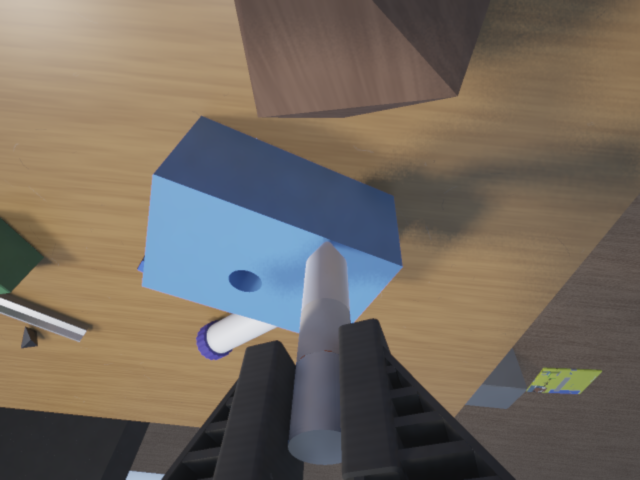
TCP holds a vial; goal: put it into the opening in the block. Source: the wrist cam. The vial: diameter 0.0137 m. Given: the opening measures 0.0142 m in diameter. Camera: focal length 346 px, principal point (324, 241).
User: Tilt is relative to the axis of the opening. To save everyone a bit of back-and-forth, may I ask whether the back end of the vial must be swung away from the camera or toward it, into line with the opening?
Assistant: Away
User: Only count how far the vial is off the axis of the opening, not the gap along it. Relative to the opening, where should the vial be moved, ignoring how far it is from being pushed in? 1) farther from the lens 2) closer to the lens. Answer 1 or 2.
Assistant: 1
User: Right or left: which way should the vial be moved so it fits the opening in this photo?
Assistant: left
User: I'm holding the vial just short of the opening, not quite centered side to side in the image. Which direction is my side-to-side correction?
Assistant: Leftward.
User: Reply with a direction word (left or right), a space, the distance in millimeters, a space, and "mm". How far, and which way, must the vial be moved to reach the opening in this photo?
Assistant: left 28 mm
